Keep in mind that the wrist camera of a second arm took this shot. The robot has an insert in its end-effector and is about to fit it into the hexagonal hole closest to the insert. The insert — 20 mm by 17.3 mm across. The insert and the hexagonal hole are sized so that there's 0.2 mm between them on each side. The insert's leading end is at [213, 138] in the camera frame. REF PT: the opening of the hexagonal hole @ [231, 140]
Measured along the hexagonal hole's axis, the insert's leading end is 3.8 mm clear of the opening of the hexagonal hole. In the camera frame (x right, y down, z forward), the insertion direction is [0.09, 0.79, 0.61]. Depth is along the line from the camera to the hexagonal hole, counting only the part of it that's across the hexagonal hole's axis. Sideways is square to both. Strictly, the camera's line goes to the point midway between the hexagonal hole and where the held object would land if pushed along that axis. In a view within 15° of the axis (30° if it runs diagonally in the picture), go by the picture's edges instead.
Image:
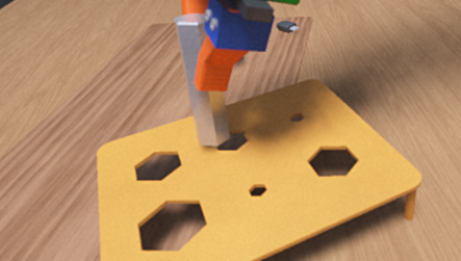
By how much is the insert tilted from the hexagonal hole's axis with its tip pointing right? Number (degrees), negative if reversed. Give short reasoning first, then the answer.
Tip at [213, 138]
50 mm back along its center line: [199, 58]
If it were straight, that would be at [189, 62]
The difference has a component of 11.0 px right
At about 1.99 px/mm, that's 11.0 / 1.99 = 5.5 mm
Its back end leans asin(5.5 / 50) = 6° that way, so its tip points left
Answer: -6

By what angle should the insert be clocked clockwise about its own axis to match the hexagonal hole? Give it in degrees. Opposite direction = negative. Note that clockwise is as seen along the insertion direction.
0

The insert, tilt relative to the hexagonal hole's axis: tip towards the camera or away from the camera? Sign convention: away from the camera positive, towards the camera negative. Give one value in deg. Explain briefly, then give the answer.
If it were straight, the insert would be seen about 55° from end-on
It's seen about 58° from end-on
Its back end leans 58 - 55 = 3° away from the camera, so its tip points towards the camera
Answer: -3
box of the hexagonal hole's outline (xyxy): [215, 131, 247, 149]
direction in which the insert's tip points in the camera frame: [0.00, 0.84, 0.54]
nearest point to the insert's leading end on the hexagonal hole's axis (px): [229, 135]
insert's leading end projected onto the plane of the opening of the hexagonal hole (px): [214, 143]
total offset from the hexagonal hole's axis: 9.8 mm
